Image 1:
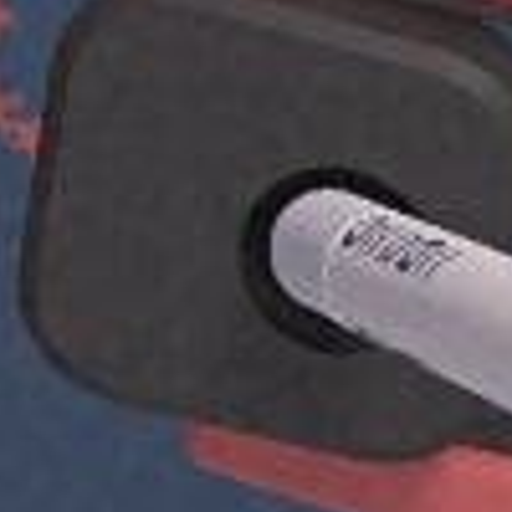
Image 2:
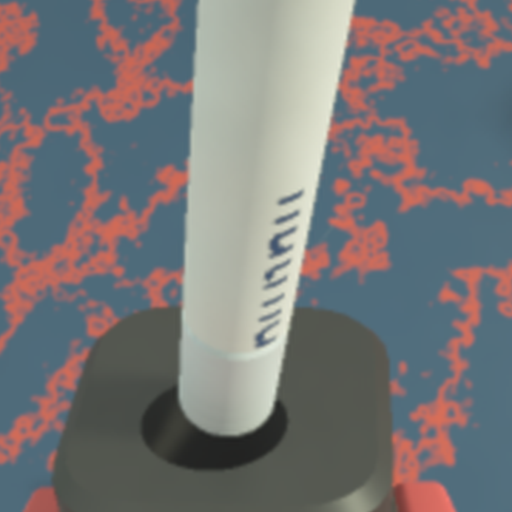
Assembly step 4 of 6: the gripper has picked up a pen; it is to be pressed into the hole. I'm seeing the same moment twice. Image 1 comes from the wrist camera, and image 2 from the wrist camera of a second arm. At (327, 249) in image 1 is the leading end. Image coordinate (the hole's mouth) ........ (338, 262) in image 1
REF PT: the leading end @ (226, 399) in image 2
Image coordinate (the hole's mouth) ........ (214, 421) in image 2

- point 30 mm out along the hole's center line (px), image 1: (296, 356)
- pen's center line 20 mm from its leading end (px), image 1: (420, 291)
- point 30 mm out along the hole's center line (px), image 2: (193, 111)
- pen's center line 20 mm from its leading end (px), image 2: (242, 261)
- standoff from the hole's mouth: 2 mm
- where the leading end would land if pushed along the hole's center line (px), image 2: (227, 416)
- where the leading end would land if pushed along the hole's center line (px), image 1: (330, 244)

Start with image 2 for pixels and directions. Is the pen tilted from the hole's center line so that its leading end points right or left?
left

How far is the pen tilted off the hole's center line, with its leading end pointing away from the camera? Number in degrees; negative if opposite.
21
